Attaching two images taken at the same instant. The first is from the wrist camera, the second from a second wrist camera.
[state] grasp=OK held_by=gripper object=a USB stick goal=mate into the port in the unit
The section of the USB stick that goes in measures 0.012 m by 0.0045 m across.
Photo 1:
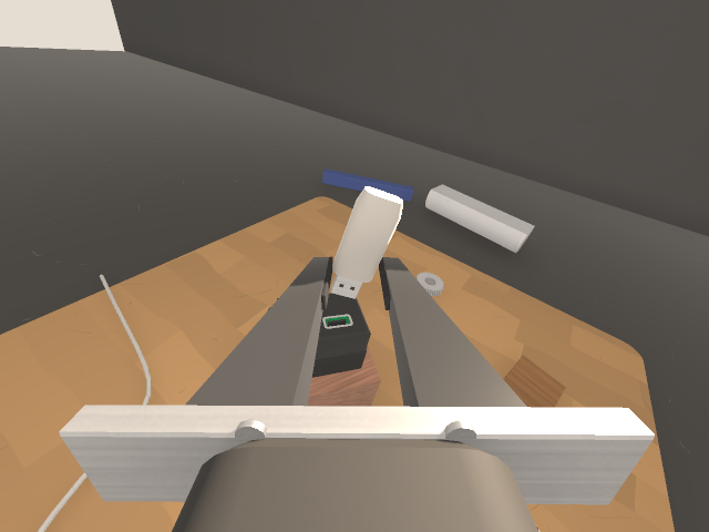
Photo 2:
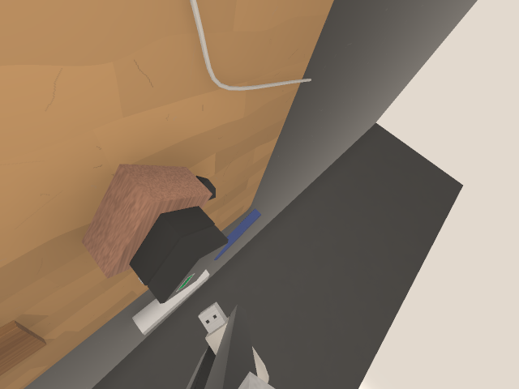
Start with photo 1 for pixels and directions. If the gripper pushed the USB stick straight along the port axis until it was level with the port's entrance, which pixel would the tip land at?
x=337, y=320

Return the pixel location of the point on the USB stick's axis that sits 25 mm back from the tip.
x=361, y=249

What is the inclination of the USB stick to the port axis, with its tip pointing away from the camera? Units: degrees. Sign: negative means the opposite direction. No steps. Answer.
-7.4

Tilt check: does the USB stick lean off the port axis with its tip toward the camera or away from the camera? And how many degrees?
toward, 7.4°

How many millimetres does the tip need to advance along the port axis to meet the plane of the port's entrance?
20.2 mm

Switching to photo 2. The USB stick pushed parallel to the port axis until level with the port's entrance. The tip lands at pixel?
x=185, y=282

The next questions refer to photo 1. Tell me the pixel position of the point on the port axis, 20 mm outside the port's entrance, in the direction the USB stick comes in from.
x=343, y=293

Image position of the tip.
x=343, y=293

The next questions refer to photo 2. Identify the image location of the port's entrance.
x=185, y=282

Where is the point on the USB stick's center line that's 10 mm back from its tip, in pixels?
x=216, y=323

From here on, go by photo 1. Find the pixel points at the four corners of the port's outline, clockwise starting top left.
x=324, y=318, x=348, y=315, x=351, y=323, x=326, y=327

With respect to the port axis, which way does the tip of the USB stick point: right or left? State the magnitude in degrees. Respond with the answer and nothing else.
left, 9.5°

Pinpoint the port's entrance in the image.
x=337, y=321

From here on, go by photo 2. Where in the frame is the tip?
x=207, y=308

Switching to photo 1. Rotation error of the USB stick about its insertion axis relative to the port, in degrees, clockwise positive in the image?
+16.8

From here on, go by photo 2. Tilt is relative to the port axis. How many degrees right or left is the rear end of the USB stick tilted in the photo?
5.4° left.

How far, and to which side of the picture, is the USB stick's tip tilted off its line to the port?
5.4° to the right

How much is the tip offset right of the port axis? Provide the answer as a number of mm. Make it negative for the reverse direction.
0.2
